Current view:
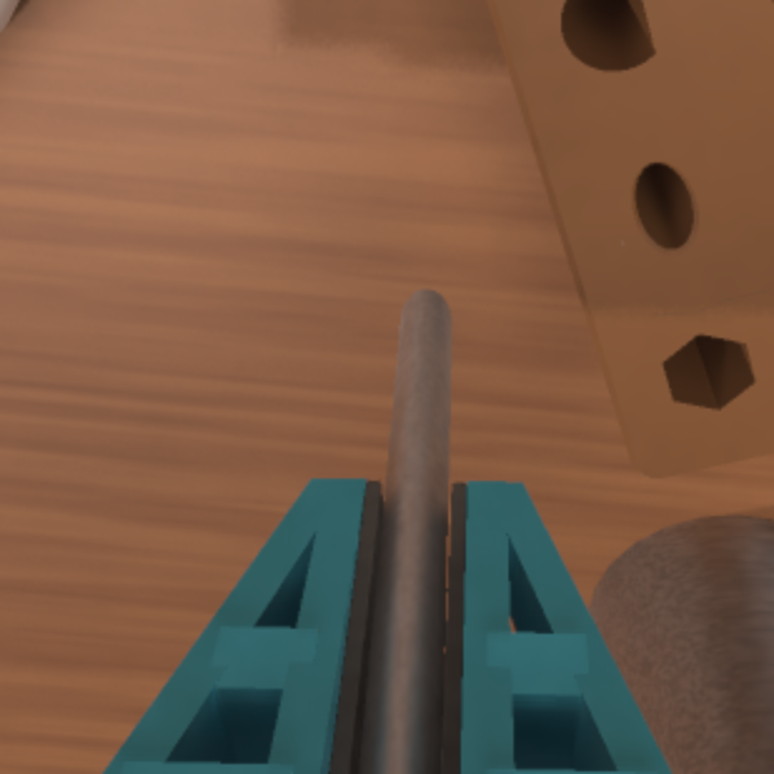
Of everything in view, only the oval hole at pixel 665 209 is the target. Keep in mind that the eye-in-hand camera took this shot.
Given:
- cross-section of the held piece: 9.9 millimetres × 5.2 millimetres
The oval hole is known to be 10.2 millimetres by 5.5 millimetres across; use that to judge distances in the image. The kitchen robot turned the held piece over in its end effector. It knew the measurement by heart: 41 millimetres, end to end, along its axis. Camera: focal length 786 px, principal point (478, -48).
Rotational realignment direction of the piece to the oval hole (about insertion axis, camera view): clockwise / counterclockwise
counterclockwise
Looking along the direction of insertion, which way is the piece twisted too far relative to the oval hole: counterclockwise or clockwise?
clockwise
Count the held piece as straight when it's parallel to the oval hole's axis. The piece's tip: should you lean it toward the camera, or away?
away
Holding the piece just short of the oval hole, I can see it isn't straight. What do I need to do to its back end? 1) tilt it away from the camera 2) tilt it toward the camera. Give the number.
2
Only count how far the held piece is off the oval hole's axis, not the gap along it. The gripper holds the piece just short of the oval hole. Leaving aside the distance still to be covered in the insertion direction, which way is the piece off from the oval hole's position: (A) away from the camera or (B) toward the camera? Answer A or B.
A
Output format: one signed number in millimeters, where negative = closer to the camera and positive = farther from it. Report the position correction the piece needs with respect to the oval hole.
-9.3
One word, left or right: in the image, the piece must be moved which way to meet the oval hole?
right
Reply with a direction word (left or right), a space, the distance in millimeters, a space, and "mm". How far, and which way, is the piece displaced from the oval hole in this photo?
left 25.0 mm
